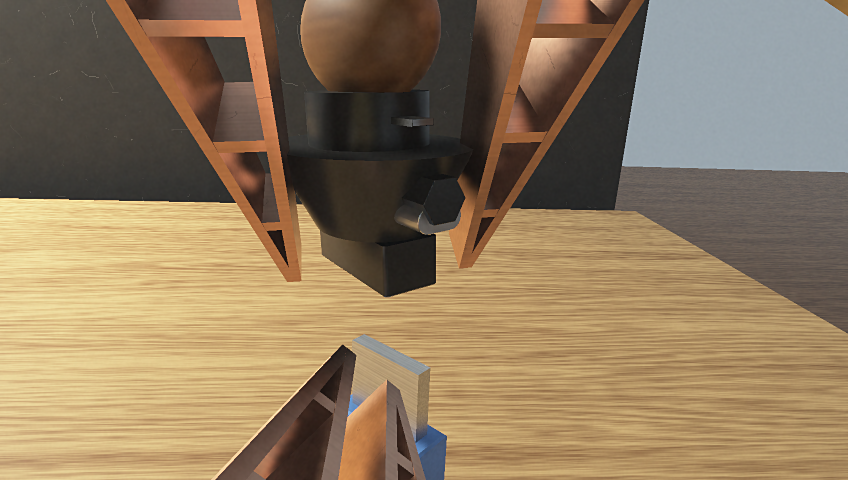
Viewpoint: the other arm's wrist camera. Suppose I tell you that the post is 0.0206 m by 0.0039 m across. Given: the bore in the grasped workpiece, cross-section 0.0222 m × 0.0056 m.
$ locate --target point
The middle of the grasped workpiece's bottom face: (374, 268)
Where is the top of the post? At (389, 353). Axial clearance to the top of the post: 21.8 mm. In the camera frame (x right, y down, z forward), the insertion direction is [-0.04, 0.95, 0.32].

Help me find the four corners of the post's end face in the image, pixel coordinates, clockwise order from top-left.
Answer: (352, 340), (364, 334), (430, 367), (418, 375)
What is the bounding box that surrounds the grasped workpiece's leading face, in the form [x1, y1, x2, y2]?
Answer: [320, 245, 437, 299]
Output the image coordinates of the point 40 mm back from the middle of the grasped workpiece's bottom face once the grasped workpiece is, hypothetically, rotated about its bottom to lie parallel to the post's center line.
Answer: (376, 60)
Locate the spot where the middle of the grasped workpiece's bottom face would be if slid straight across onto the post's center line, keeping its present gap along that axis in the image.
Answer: (391, 262)
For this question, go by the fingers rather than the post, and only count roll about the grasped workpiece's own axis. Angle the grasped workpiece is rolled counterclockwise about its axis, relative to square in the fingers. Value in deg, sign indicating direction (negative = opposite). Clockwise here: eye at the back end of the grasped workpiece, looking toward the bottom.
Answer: 24
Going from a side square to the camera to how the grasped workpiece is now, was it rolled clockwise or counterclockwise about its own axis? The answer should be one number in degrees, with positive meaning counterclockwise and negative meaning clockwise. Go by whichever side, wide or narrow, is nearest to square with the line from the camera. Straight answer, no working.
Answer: 28
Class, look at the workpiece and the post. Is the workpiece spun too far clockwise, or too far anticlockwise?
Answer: clockwise
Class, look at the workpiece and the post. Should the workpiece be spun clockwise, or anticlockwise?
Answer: anticlockwise
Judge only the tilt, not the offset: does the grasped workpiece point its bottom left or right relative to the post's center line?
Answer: Right
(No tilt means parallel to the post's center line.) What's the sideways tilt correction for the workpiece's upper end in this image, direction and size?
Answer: Right, 3°
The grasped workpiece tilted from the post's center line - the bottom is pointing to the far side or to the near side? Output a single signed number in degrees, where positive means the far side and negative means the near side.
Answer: -1
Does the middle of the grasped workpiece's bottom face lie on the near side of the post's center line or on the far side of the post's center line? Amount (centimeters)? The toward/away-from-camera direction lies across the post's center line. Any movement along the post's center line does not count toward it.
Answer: Near side, 0.34 cm
